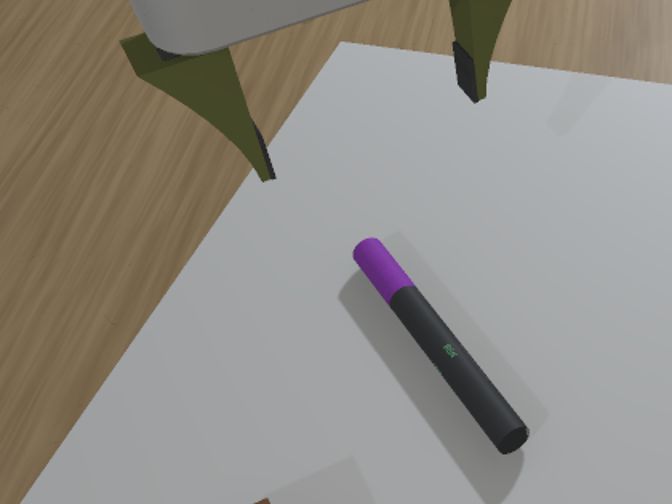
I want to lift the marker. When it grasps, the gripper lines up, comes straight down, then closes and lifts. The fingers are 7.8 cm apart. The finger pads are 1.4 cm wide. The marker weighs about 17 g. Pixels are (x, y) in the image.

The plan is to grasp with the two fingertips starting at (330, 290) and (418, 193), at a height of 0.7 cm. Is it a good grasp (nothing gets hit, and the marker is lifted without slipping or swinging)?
No
